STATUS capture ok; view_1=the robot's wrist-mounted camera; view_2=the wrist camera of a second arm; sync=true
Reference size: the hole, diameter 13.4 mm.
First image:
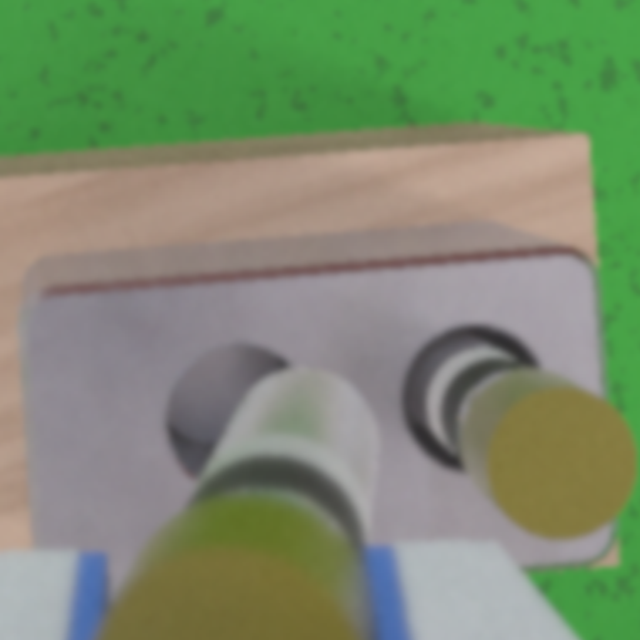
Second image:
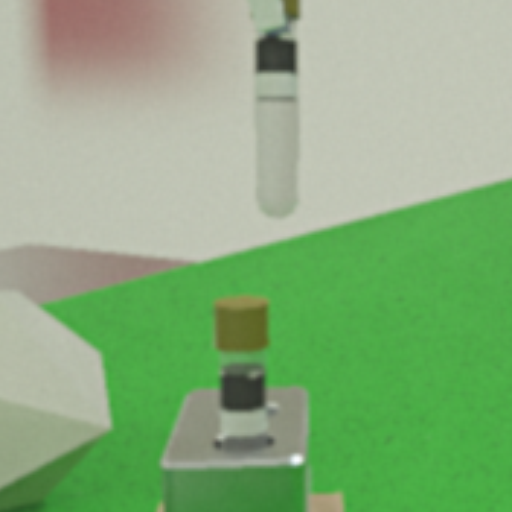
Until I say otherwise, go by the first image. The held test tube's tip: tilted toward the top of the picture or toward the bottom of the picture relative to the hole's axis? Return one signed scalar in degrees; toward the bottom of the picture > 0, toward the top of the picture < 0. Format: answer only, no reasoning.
-1
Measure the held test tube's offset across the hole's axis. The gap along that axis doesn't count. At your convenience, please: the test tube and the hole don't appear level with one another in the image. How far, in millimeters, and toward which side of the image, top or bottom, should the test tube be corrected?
Toward the bottom, 7.1 mm
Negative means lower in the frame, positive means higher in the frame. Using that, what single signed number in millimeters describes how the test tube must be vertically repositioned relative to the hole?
-7.1 mm
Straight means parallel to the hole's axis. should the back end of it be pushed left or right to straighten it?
right
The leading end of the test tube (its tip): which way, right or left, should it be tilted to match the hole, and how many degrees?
Left, 11°
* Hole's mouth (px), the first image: [240, 419]
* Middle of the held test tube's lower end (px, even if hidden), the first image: [308, 428]
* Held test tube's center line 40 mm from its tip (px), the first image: [260, 585]
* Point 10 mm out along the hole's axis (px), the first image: [251, 438]
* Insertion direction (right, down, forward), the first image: [-0.09, 0.02, 1.00]
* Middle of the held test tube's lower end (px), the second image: [277, 217]
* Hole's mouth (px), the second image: [250, 410]
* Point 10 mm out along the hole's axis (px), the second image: [249, 370]
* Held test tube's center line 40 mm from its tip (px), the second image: [275, 45]
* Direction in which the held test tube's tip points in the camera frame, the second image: [0.01, 1.00, -0.02]
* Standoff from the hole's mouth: 46.5 mm
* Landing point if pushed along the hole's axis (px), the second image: [280, 410]
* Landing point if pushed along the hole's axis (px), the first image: [242, 340]
